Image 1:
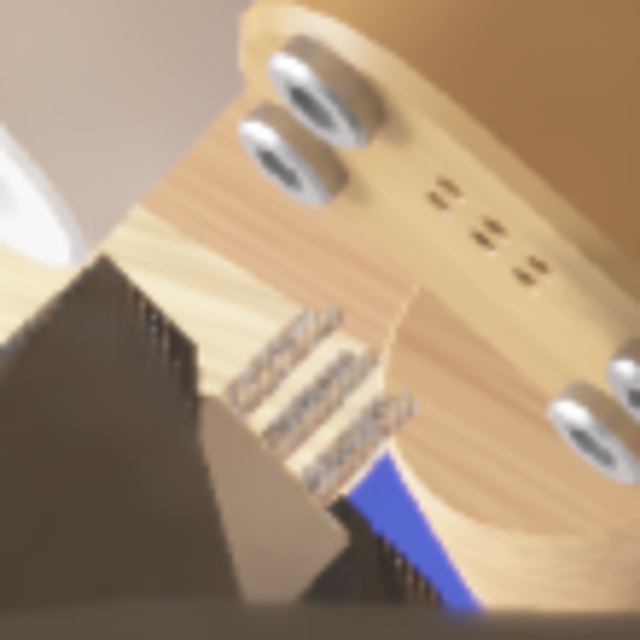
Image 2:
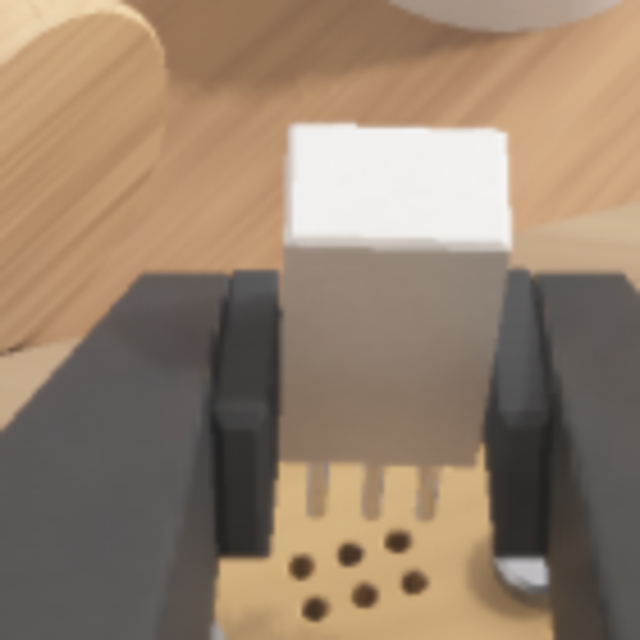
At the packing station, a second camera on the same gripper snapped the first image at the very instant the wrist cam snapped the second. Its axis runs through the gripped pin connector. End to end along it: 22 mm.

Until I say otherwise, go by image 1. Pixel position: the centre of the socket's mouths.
(489, 236)
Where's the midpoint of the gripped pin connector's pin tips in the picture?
(362, 355)
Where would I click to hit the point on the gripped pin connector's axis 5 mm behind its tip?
(284, 436)
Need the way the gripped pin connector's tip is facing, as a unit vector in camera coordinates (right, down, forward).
[0.67, -0.69, 0.27]
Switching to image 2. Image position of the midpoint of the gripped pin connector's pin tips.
(370, 488)
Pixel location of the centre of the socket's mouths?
(356, 574)
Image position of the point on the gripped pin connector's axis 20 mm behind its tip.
(394, 220)
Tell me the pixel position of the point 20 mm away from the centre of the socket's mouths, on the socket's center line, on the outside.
(351, 326)
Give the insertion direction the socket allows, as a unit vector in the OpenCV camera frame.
[0.00, 0.61, 0.79]
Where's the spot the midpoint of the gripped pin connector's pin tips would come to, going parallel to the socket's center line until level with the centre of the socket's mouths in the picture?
(371, 577)
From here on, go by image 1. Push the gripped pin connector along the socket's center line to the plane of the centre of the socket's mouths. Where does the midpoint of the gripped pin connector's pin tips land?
(479, 223)
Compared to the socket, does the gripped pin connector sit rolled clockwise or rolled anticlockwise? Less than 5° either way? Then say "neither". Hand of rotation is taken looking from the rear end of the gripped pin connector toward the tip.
clockwise
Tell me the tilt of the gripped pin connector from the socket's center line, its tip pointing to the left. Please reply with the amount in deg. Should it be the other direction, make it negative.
-2
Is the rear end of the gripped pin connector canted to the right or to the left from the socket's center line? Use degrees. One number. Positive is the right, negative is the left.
-2
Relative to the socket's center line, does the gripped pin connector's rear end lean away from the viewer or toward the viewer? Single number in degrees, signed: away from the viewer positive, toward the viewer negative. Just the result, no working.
-3
